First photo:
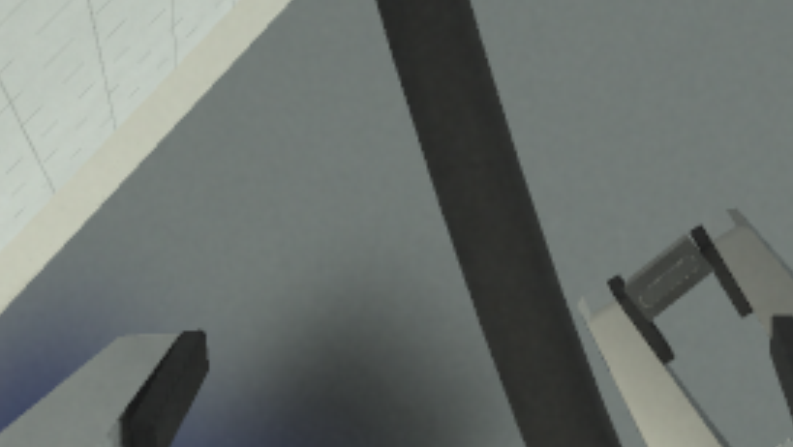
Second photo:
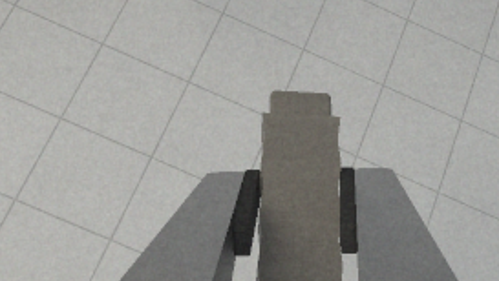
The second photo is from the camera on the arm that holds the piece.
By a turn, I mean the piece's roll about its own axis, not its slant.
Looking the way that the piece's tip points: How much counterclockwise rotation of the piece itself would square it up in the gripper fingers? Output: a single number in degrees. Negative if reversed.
7
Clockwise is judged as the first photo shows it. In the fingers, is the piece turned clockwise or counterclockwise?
counterclockwise
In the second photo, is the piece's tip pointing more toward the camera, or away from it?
away
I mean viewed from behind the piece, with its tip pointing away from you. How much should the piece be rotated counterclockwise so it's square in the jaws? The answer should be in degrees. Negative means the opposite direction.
7
